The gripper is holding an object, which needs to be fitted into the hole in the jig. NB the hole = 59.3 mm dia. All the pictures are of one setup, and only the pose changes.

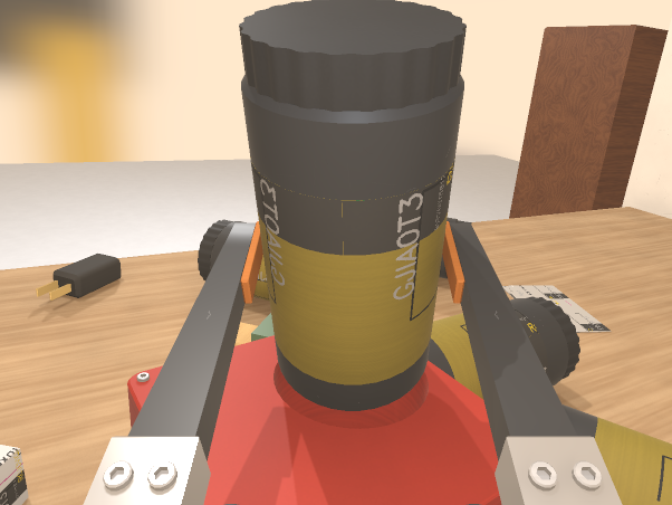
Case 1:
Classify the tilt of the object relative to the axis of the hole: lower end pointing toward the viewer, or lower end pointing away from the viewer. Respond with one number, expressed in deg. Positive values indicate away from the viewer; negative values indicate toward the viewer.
17
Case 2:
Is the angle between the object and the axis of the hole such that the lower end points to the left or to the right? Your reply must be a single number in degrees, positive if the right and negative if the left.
3
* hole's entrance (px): (351, 375)
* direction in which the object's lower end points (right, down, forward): [0.00, 0.80, 0.59]

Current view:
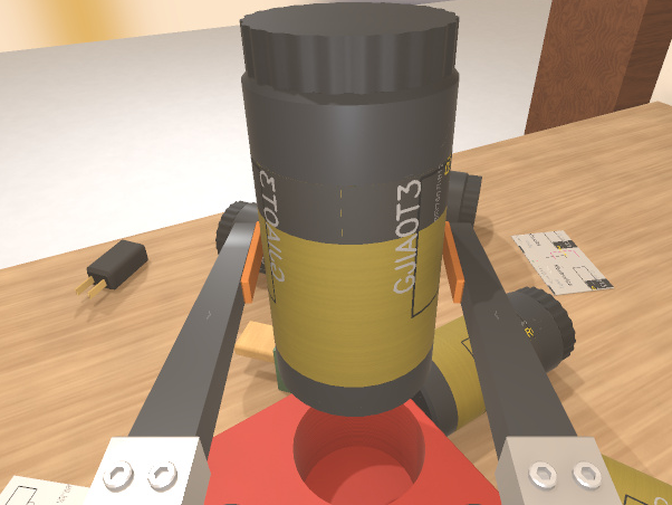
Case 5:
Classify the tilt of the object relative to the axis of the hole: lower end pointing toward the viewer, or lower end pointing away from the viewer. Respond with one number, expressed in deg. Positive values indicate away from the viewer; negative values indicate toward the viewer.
-4
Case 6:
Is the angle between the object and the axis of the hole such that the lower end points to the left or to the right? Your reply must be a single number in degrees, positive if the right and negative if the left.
1
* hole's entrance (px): (359, 442)
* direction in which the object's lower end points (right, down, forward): [0.01, 0.85, 0.53]

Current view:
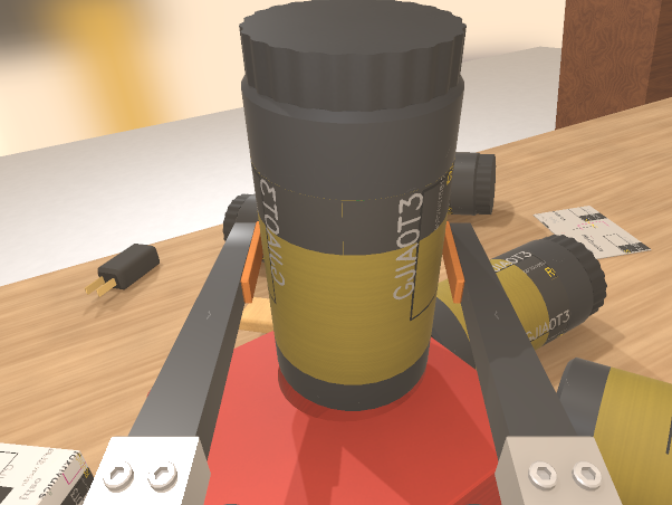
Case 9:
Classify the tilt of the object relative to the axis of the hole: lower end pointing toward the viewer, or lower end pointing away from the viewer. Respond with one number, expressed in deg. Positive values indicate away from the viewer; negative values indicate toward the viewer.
9
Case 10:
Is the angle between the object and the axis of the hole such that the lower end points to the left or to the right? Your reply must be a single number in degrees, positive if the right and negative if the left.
-5
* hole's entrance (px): (351, 362)
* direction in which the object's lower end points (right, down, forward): [0.00, 0.80, 0.59]
